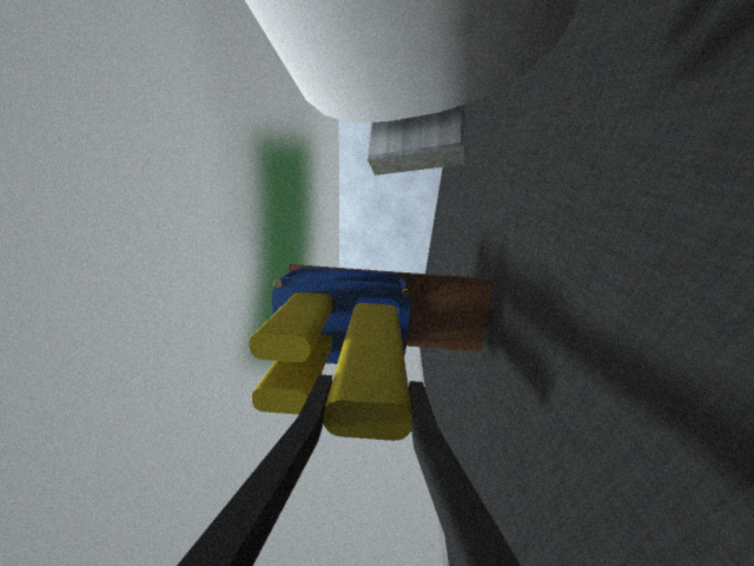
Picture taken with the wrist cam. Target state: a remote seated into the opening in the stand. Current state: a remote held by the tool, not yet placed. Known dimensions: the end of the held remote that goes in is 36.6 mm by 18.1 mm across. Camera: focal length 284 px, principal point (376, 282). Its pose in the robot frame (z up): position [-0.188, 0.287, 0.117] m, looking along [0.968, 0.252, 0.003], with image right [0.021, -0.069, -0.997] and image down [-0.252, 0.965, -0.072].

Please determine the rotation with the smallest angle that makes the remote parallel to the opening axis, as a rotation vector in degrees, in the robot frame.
[0, 0, 0]
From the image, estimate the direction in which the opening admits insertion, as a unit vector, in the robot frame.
[1.00, 0.00, 0.00]
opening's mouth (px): (376, 308)
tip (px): (375, 314)
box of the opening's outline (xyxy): [354, 297, 397, 319]
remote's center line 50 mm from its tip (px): (373, 341)
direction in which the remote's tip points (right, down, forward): [0.02, -0.25, 0.97]
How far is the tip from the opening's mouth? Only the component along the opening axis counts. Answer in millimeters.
Unclear from this far: probably 0 to 26 mm. A closer look would help.
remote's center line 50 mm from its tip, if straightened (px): (373, 341)
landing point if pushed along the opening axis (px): (375, 308)
